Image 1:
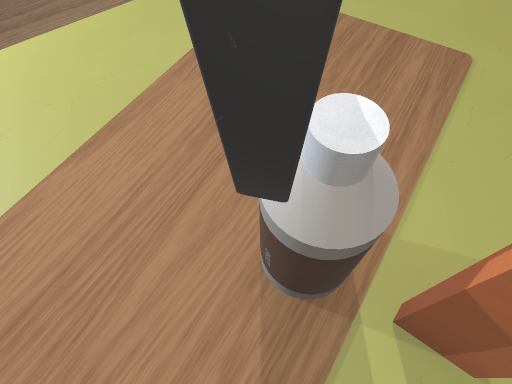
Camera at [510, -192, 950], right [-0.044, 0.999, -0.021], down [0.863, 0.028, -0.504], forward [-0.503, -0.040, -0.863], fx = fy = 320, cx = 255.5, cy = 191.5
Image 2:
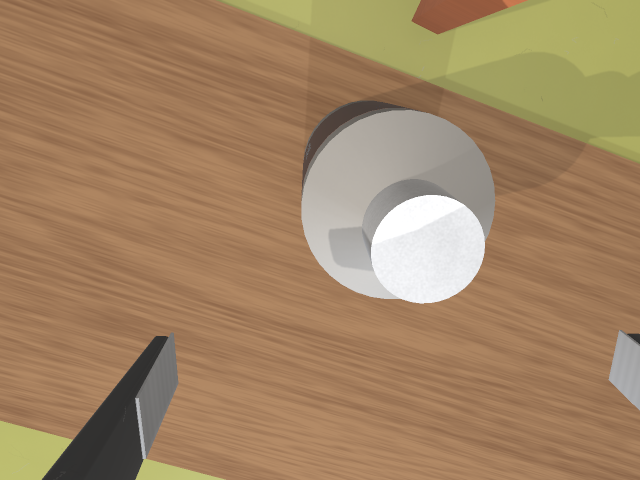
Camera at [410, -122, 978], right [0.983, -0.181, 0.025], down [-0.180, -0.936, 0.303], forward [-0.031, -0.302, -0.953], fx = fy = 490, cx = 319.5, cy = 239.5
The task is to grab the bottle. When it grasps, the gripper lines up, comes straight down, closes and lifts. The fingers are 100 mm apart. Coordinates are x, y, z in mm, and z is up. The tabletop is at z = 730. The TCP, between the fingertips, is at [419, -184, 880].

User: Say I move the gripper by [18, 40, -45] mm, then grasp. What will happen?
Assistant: It slips out of the fingers as they lift.

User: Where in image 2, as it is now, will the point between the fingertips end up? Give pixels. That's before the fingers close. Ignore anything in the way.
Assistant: [412, 145]

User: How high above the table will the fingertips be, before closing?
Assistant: 105 mm

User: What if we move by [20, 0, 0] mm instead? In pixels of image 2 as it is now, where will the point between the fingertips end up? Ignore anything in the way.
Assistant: [484, 341]

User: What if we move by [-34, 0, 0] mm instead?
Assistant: [249, 382]

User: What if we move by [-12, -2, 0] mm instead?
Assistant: [346, 373]

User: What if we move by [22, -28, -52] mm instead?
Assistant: [445, 334]

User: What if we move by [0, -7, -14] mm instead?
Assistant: [391, 349]

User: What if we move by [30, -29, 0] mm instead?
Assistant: [533, 439]

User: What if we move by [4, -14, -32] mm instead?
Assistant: [398, 337]
